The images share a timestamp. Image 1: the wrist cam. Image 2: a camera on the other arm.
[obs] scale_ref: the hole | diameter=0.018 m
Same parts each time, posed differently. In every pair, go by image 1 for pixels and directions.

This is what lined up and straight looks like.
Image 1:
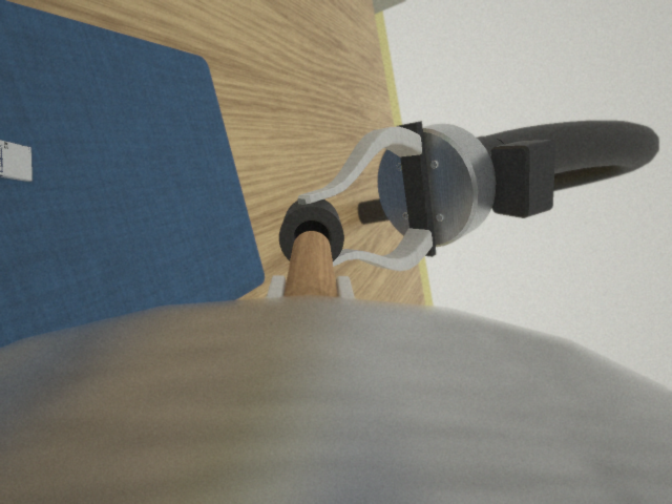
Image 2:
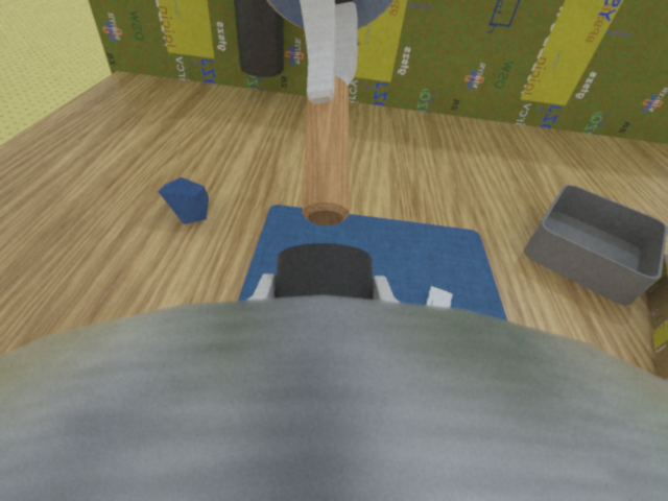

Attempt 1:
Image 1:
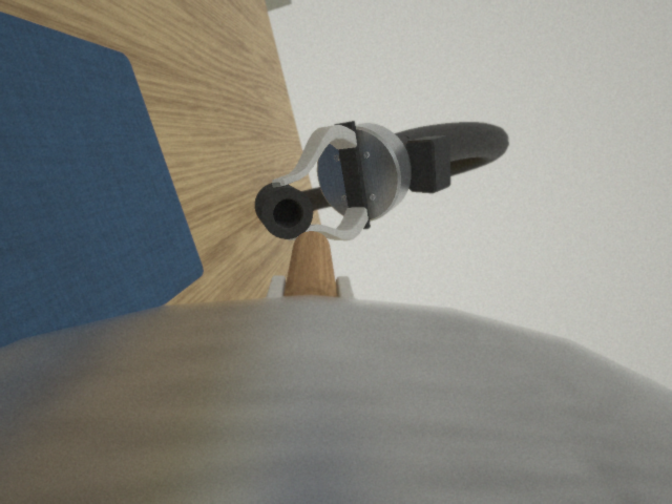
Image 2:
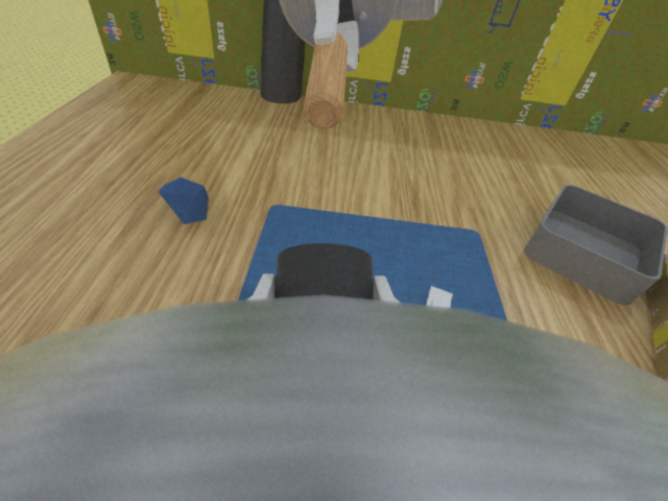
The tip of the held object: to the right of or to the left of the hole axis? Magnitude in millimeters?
left, 4.0 mm
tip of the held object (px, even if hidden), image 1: [311, 248]
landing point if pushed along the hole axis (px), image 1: [281, 218]
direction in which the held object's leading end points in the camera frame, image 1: [-0.06, -0.30, 0.95]

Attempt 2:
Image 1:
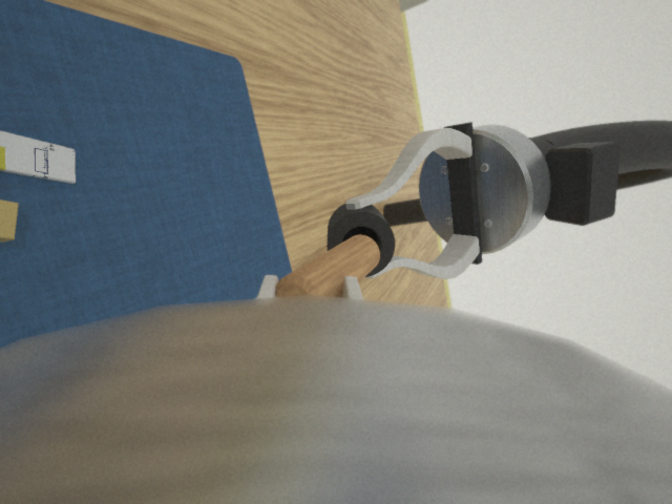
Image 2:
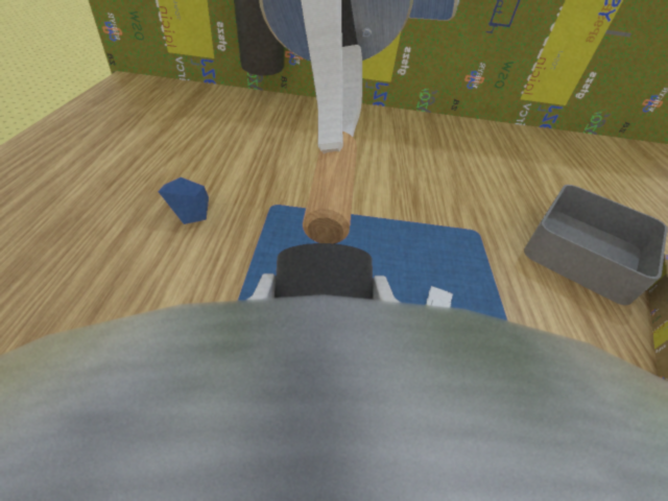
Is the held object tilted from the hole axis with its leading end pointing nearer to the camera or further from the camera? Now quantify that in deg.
further, 8°
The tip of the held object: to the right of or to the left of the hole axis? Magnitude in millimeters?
right, 0.1 mm
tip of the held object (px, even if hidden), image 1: [363, 252]
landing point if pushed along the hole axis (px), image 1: [361, 245]
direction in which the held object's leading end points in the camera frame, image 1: [0.41, -0.25, 0.88]

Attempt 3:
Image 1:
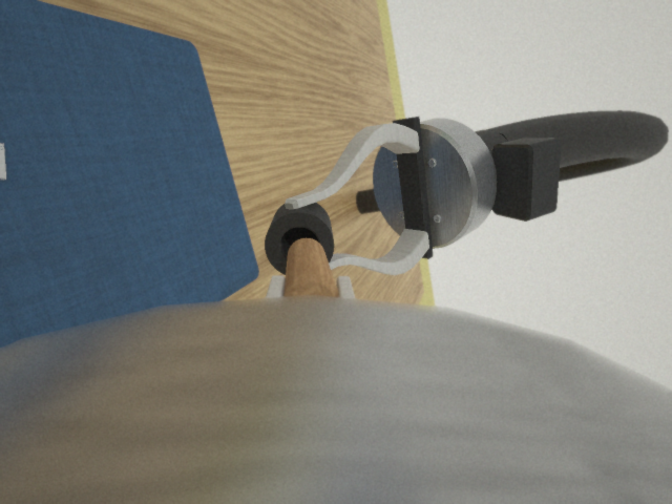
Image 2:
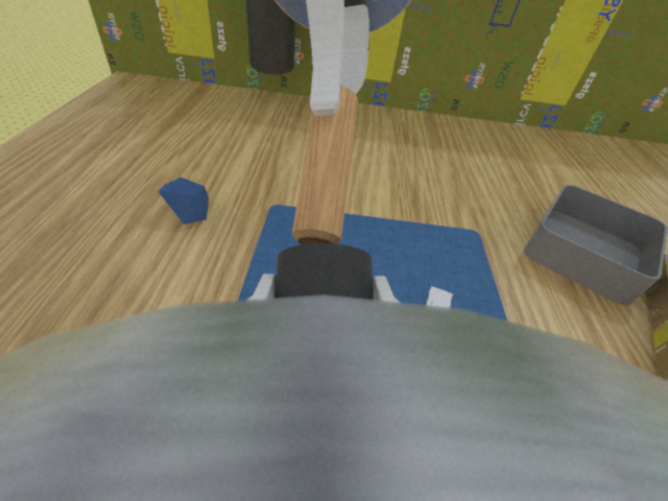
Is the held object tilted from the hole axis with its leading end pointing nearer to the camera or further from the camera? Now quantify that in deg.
further, 7°
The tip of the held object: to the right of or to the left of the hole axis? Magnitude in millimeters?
right, 3.3 mm
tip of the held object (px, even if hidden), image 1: [306, 255]
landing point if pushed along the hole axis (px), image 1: [306, 251]
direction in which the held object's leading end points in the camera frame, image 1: [-0.11, -0.22, 0.97]
